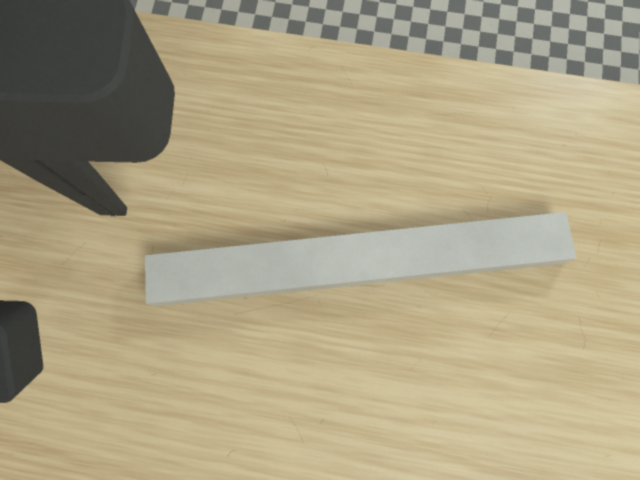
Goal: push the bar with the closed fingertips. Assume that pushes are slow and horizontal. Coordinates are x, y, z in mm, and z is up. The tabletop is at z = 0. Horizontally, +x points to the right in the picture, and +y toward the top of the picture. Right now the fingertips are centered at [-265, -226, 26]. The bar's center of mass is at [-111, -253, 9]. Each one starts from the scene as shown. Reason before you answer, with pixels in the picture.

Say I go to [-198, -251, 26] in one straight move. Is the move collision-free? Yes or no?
Path of the gripper's tip: [114, 211] to [219, 250]
Height above the table: 26 mm to 26 mm
Nothing is in the way.
Answer: Yes

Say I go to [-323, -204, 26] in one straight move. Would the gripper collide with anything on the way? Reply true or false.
Path of the gripper's tip: [114, 211] to [27, 178]
Height above the table: 26 mm to 26 mm
Nothing is in the way.
Answer: false

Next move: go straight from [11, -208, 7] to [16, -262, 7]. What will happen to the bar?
Center of mass: [359, 259]
Path: [540, 193] to [557, 273]
Looking along the push, its line passes 126 mm left of the center of mass.
Pushing on the left turns it clockwise.
Answer: It slides, and turns clockwise by about 15° (seen from above).

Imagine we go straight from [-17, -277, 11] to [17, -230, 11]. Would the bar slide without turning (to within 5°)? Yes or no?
Center of mass: [359, 259]
Path: [509, 295] to [555, 223]
Looking along the push, its line passes 89 mm right of the center of mass.
Pushing on the right turns it counterclockwise.
Answer: No

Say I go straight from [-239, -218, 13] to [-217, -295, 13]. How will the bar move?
Center of mass: [359, 259]
Path: [163, 205] to [189, 324]
Looking along the push, its line passes 113 mm right of the center of mass.
Pushing on the right turns it counterclockwise.
Answer: It slides, and turns counterclockwise by about 15° (seen from above).

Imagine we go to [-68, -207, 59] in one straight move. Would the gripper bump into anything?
Path of the gripper's tip: [114, 211] to [438, 161]
Height above the table: 26 mm to 59 mm
Nothing is in the way.
Answer: No.

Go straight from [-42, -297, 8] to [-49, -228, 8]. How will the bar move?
Center of mass: [359, 259]
Path: [471, 328] to [452, 221]
Looking along the push, its line passes 64 mm right of the center of mass.
Pushing on the right turns it counterclockwise.
Answer: It slides, and turns counterclockwise by about 15° (seen from above).

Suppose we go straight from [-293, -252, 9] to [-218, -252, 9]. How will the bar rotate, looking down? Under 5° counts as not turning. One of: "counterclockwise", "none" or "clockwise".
Center of mass: [359, 259]
Path: [78, 258] to [193, 258]
Looking along the push, its line passes 1 mm left of the center of mass.
That leaves almost no lever to turn it.
Answer: none
